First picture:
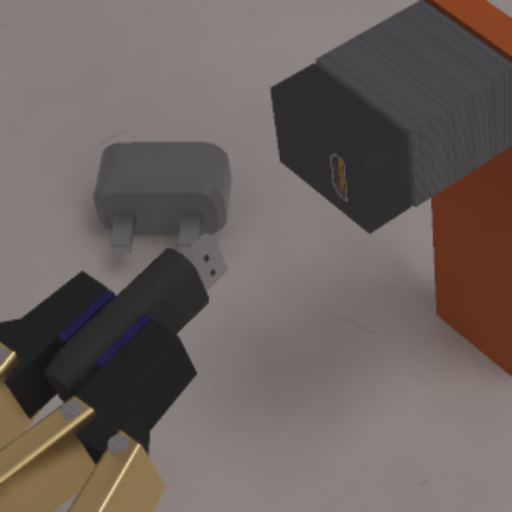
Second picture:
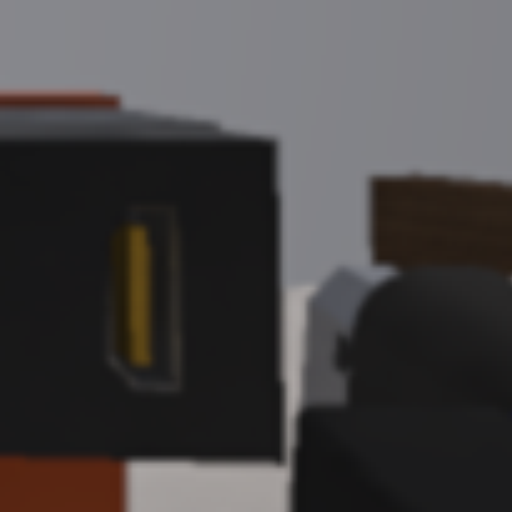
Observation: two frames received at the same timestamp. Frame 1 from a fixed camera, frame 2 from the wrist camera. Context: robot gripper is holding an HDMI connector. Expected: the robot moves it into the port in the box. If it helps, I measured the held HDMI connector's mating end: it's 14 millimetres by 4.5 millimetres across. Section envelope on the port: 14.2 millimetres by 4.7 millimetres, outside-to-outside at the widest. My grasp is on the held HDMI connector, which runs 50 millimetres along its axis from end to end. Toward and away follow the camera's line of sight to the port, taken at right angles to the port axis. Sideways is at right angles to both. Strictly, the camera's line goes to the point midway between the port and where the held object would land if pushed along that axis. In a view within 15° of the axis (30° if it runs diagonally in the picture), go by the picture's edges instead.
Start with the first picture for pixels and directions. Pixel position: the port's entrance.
(338, 176)
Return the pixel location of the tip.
(215, 249)
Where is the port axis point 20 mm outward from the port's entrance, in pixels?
(276, 214)
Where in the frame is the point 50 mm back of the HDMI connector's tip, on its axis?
(64, 395)
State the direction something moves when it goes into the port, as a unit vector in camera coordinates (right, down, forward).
[0.68, -0.50, 0.53]
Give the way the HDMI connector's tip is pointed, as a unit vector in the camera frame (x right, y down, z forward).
[0.58, -0.68, 0.45]
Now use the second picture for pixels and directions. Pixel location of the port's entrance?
(142, 297)
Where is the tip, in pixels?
(337, 377)
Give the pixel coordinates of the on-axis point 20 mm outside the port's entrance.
(224, 341)
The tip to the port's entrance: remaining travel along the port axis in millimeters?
38.9 mm
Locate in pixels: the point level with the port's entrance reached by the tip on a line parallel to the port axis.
(145, 282)
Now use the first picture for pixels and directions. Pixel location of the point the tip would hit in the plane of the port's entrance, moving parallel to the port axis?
(339, 173)
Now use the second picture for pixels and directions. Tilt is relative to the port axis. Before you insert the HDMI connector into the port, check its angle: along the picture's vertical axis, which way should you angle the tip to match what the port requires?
Down
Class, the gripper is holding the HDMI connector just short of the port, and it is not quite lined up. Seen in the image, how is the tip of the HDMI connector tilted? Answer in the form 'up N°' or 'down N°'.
up 5°
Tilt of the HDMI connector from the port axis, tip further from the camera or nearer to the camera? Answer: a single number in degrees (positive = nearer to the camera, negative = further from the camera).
+11
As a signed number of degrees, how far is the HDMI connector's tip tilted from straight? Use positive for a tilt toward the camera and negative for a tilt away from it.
+11°
